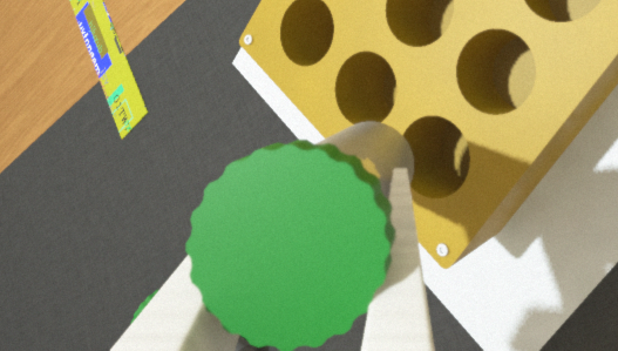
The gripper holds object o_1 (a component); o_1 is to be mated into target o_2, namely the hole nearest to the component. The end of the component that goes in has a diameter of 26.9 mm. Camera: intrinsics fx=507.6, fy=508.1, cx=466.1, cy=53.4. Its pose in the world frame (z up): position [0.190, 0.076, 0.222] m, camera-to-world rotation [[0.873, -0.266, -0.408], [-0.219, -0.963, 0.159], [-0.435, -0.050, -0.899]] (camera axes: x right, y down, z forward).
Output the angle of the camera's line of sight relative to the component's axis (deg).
15 degrees
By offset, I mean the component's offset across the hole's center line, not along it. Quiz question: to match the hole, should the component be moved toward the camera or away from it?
Toward it
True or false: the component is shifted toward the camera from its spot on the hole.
False
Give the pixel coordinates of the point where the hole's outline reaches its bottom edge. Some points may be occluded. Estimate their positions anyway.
[442, 198]
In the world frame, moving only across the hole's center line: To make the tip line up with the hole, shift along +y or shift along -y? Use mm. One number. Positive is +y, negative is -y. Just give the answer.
-2.2
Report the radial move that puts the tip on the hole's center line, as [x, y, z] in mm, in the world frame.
[7.2, -2.2, 0.0]
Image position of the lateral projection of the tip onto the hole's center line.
[391, 167]
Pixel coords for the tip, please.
[370, 164]
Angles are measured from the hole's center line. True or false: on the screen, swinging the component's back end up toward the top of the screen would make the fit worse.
False
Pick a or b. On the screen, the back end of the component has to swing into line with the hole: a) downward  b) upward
b
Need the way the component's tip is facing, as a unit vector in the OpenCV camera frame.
[0.00, 0.03, 1.00]
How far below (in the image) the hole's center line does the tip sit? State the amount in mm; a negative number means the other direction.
-2.4
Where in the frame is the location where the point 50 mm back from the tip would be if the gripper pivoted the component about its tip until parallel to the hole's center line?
[233, 198]
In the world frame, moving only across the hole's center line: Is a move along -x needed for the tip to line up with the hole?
No
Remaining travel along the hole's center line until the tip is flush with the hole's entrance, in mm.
25.4 mm
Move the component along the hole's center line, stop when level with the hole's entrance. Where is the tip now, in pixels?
[414, 154]
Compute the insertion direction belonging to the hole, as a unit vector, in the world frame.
[0.00, 0.00, -1.00]
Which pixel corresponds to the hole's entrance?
[432, 156]
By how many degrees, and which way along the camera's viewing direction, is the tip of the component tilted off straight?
25° away from the camera
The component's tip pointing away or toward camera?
away
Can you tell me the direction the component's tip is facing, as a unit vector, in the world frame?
[-0.42, 0.13, -0.90]
